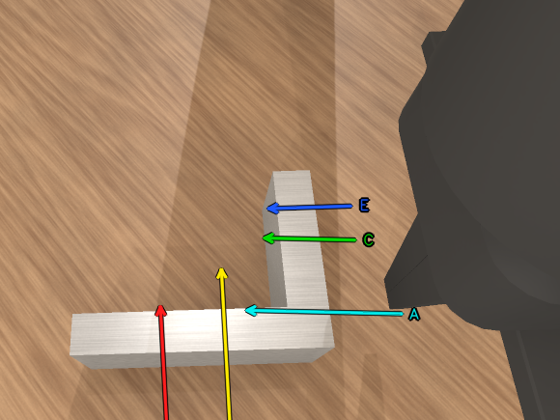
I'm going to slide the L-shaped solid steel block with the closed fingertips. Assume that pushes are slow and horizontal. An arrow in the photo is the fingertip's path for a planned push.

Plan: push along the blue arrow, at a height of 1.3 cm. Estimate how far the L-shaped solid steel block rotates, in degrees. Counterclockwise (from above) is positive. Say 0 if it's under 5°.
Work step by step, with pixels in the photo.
The push goes from (350, 205) to (269, 208).
In the photo, it goes mostly left.
The center of mass is at (236, 304).
The push's line passes above the center of mass.
Pushing left, above the center of mass, turns it counterclockwise.
Answer: 14
